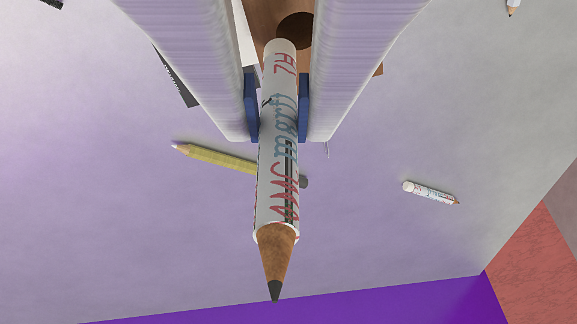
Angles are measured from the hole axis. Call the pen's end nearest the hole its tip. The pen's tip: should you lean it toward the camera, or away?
toward

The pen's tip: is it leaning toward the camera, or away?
away

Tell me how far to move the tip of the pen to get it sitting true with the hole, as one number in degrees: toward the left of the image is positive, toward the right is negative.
8°

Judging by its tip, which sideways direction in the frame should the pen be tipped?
Left

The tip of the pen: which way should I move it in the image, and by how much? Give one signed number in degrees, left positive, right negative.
8°

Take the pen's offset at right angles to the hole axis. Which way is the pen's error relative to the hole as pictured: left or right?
Left

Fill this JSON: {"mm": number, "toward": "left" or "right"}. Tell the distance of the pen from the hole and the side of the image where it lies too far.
{"mm": 7.2, "toward": "left"}
